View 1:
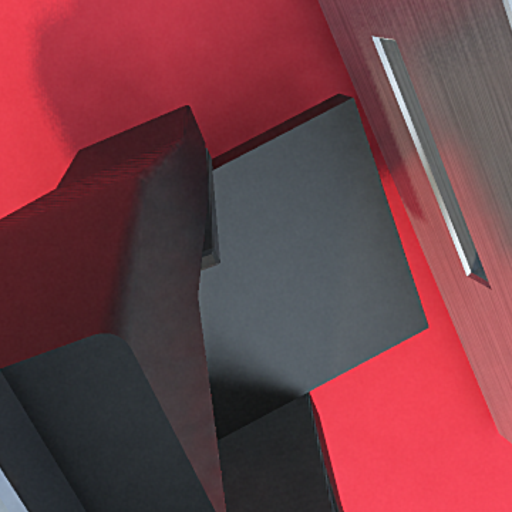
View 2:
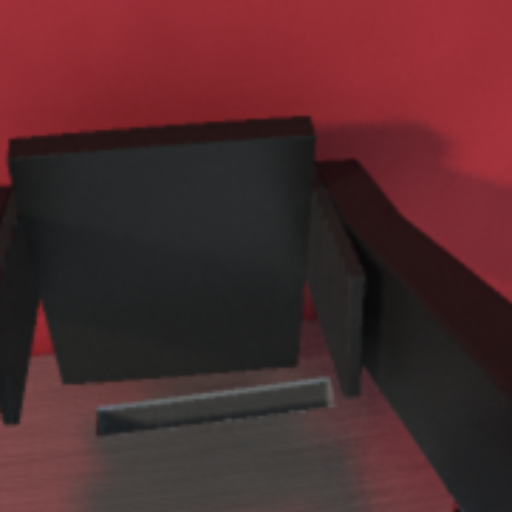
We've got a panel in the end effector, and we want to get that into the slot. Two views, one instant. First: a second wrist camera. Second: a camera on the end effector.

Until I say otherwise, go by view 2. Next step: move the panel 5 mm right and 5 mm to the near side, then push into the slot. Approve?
Not yet. Tilt the panel's back end 4° left, pivoting on its leading end. Then make that move, and push it straight in.
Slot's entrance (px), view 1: [434, 169]
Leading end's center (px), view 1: [387, 215]
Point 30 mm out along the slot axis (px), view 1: [278, 265]
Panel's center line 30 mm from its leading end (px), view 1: [232, 297]
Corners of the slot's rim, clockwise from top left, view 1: [375, 40], [394, 43], [488, 285], [468, 274]
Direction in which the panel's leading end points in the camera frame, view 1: [0.89, -0.46, 0.03]
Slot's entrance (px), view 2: [213, 407]
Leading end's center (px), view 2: [179, 366]
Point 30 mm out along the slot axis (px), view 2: [196, 311]
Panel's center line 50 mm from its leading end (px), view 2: [162, 169]
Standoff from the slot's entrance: 9 mm
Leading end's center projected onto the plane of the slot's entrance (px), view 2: [185, 391]
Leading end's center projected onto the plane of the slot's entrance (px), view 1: [429, 189]
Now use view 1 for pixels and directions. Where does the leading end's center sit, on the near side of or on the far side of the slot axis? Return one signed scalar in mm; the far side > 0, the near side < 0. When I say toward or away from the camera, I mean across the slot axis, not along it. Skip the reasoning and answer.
7
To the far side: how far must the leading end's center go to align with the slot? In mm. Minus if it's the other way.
-7
